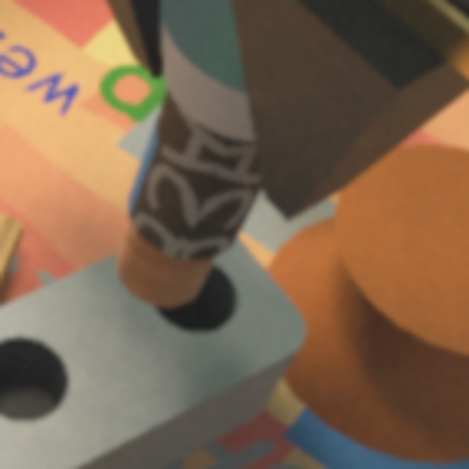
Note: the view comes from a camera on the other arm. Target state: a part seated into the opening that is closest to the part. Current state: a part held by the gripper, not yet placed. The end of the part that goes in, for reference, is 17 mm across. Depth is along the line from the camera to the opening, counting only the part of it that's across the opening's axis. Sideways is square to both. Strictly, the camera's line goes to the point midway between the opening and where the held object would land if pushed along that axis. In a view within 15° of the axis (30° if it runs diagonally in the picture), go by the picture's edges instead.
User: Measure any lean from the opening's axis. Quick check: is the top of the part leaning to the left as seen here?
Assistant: No.
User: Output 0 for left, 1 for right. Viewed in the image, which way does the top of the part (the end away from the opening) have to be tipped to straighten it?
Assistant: 0
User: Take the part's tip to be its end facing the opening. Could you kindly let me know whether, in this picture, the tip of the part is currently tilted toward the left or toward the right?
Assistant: The tip is tilted toward the left.
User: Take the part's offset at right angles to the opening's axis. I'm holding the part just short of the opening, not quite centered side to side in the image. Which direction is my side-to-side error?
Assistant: Leftward.
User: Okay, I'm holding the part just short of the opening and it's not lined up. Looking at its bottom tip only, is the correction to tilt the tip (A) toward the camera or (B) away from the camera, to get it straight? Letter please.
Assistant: B
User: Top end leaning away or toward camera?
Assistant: away
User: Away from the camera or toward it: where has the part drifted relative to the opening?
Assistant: Toward it
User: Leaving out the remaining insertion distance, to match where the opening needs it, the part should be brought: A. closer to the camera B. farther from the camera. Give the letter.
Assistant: B
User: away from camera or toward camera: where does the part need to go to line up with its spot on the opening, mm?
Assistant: away from camera, 4.8 mm
